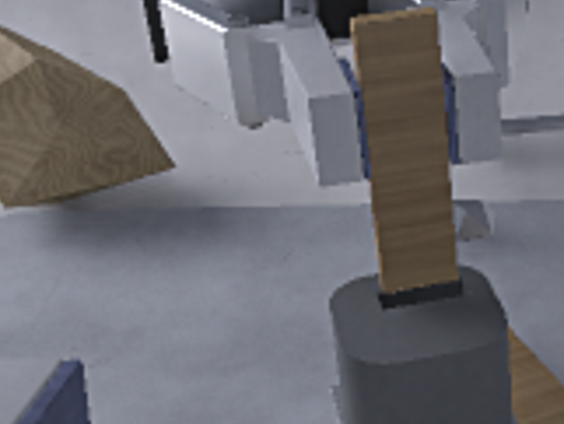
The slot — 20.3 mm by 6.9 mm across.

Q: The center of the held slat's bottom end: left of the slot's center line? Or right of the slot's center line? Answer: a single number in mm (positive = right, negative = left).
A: -0.6
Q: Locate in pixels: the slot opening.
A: [423, 293]
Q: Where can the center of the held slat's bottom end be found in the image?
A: [419, 282]
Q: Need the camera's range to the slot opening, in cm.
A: 30.1 cm
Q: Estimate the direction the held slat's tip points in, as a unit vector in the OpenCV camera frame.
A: [0.05, 0.86, 0.51]
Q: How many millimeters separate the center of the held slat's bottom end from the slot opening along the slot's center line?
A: 3.7 mm
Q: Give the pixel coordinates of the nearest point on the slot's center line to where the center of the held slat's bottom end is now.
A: [422, 280]
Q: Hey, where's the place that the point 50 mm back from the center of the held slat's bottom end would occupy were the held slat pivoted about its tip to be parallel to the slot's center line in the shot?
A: [401, 84]
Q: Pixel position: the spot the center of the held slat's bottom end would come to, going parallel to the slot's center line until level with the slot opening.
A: [420, 295]
